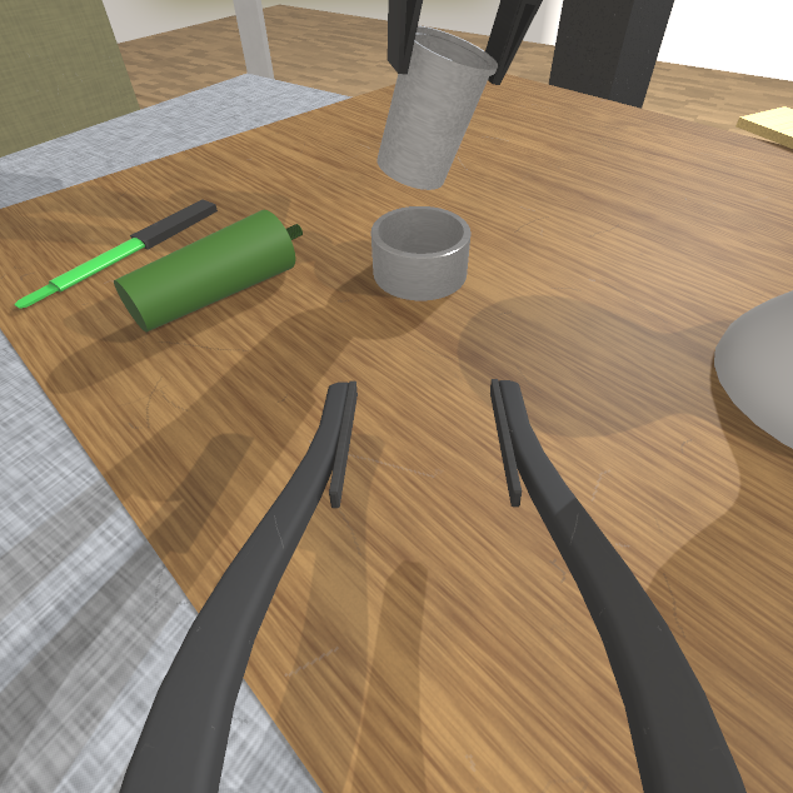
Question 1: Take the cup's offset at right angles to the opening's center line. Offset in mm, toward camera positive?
-10 mm

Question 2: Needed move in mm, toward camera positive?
10 mm

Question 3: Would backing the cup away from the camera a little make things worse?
Yes

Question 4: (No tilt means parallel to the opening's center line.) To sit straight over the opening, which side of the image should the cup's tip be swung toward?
Right

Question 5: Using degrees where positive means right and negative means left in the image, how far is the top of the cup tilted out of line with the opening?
17.6°

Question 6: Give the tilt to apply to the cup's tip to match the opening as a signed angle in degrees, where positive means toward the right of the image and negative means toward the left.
+17.6°

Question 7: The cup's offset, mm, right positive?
-5 mm

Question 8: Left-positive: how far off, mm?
5 mm

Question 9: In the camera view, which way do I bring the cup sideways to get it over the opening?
To the right
